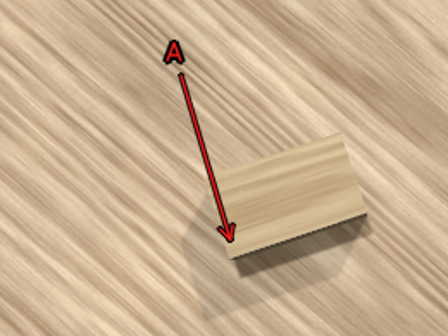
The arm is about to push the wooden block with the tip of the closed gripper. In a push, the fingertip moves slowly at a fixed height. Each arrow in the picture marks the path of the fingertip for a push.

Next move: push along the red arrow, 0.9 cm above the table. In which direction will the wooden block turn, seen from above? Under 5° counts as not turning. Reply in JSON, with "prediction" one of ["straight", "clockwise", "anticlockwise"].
{"prediction": "anticlockwise"}

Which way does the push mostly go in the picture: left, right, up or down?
down

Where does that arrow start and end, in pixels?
From (180, 74) to (230, 239)
